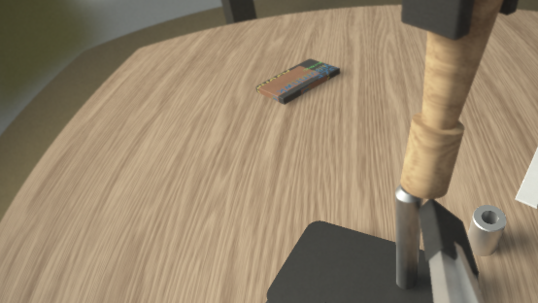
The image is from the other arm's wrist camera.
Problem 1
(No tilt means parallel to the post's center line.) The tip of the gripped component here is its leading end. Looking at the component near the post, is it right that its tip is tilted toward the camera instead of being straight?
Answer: Yes
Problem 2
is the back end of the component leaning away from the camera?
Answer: yes
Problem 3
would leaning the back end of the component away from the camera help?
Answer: no
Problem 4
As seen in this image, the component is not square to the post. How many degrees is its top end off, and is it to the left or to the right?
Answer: 8 degrees, to the right
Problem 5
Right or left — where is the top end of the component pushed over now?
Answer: It is pushed over to the right.
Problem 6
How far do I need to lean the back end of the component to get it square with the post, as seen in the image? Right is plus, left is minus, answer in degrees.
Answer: -8°
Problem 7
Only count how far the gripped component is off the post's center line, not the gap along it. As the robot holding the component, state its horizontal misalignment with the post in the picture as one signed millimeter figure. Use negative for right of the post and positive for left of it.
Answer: -5.0 mm
